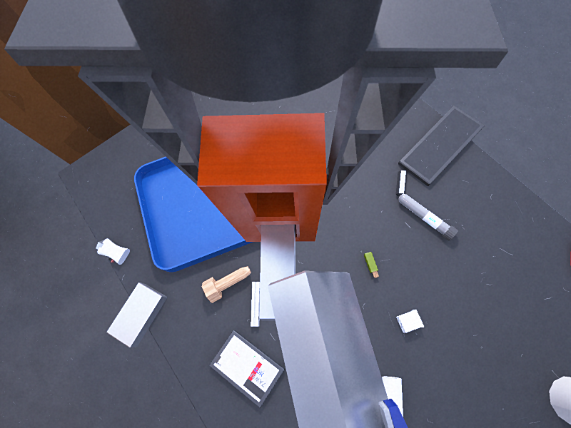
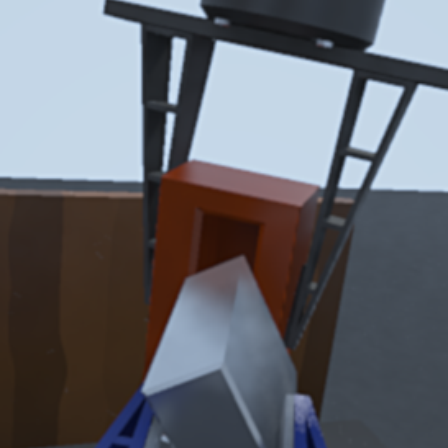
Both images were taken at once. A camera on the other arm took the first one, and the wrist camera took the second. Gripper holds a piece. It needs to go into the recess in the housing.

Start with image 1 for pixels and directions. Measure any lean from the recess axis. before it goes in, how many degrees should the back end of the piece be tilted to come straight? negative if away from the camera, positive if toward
-5°

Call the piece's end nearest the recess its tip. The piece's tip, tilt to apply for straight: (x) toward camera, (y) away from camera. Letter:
x

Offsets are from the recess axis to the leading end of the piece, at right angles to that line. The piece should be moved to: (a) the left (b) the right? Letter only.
a

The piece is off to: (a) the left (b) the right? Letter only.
b

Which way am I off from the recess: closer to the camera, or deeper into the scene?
Closer to the camera.

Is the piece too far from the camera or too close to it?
Too close to the camera, by 1 mm.

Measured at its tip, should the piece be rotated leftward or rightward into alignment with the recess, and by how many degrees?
Rightward, 14°

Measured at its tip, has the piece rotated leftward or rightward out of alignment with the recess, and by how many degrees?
Leftward, 14°
